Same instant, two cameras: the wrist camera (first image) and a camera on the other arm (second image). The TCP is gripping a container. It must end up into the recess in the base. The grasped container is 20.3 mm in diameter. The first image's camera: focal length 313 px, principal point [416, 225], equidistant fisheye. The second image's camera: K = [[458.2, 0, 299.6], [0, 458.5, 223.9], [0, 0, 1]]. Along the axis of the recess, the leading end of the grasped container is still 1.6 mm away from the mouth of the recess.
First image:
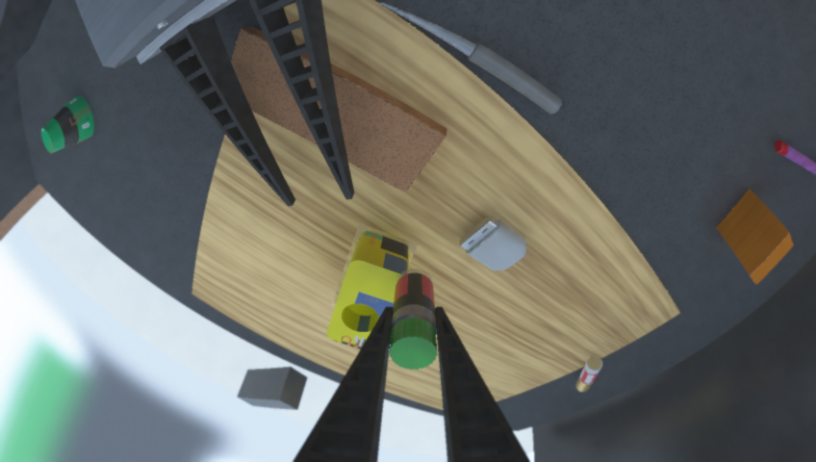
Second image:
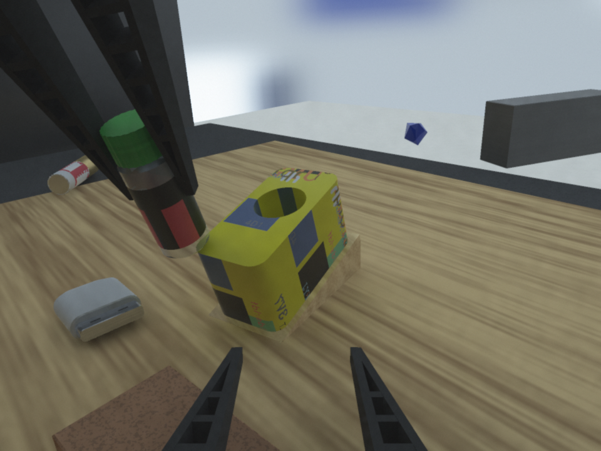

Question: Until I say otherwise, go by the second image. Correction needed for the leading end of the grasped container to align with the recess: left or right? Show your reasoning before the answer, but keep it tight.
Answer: Leading end at [187, 244], recess at [279, 202]
Gap along the axis ≈ 1.6 mm
Pushed straight in, it lands at [188, 247]
Its miss has a component of 101.0 px left
Scale that way ≈ 2.38 px/mm
Offset = 101.0 / 2.38 = 42.4 mm
So: Right

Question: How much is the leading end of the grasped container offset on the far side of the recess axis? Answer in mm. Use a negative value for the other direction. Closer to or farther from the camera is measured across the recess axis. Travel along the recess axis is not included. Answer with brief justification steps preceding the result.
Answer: The second image: leading end at [187, 244], recess at [279, 202]
The first image: leading end at [414, 282], recess at [360, 318]
Let g be the gap along the axis, d the offset away from the second image's camera, and s the offset to the right in the second image
s ≈ -42.5 mm
In the second image it looks -7.0 mm out along the axis: 0.85 g + 0.52 d + 0.07 s = -7.0
In the first image it looks 24.7 mm across the axis (right is positive): 0.66 d - 0.75 s = 24.7
Solving: g = 1.9 mm, d = -10.9 mm
So: -10.9

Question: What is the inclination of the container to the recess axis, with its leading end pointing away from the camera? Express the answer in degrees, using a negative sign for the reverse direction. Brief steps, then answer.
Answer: Leading end at [187, 244]
50 mm back along its center line: [135, 136]
If it were straight, that would be at [138, 132]
The difference has a component of 2.9 px towards the camera
At about 1.04 px/mm, that's 2.9 / 1.04 = 2.8 mm
Its tail end leans asin(2.8 / 50) = 3° that way, so its leading end points away from the camera
So: 3

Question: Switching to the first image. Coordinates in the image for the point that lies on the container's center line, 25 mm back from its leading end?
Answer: [414, 309]

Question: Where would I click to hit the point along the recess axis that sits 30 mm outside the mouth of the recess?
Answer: [352, 354]

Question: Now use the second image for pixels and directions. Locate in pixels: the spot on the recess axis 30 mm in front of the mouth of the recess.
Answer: [263, 140]

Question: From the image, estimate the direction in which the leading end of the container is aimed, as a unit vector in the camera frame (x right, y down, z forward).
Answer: [0.20, 0.76, 0.62]

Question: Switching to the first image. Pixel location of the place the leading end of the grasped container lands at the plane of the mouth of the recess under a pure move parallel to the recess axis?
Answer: [414, 281]
